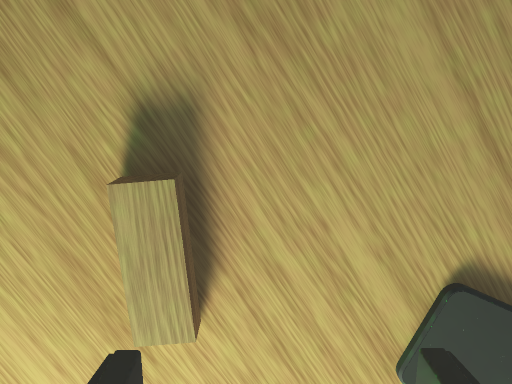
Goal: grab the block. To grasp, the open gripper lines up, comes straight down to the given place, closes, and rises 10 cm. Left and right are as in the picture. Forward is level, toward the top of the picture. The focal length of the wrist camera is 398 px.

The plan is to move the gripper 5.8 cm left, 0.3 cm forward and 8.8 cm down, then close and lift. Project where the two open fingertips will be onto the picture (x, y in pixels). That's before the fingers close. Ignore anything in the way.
[76, 255] and [238, 254]

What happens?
It's held firmly, and lifts cleanly.

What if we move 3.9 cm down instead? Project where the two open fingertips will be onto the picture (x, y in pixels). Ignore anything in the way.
[169, 308] and [378, 307]
